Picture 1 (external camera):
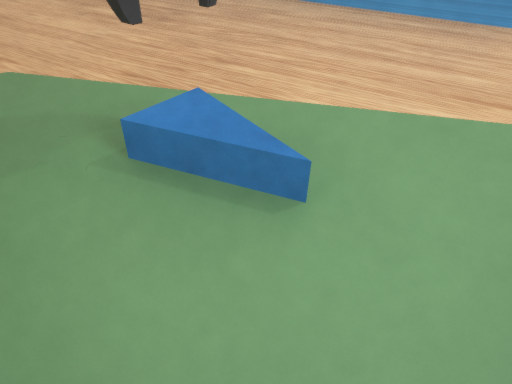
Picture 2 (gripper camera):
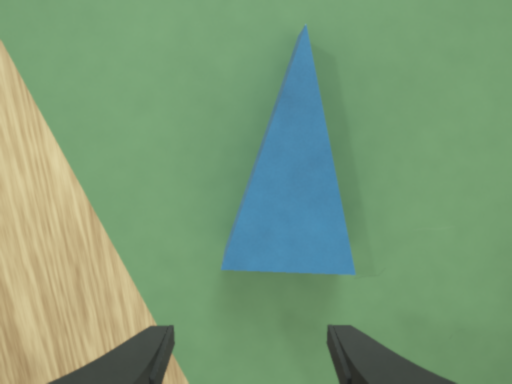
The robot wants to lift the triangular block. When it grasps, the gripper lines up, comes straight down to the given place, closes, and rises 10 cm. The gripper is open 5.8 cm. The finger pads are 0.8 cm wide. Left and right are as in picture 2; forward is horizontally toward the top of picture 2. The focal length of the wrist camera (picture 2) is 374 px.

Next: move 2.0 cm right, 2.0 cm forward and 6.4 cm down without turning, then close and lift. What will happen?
A finger hits the triangular block on the way in.

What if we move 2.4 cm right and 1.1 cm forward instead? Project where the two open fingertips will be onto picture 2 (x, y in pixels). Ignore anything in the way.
[237, 307] and [391, 306]

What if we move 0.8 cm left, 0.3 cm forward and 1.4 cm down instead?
[162, 307] and [301, 306]
